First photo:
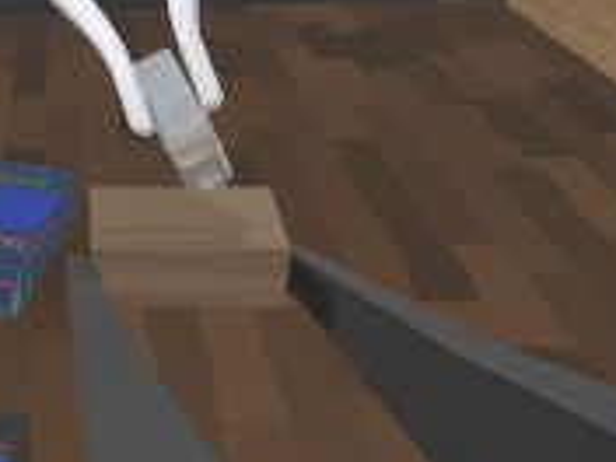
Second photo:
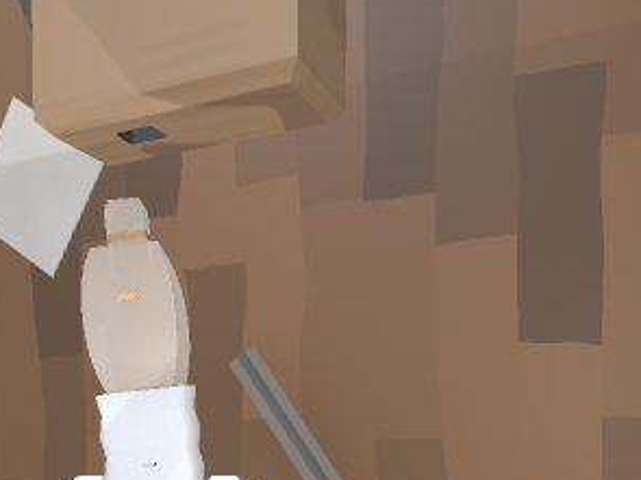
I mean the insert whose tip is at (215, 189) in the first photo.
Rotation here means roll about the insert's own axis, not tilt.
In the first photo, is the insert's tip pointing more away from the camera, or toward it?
Toward
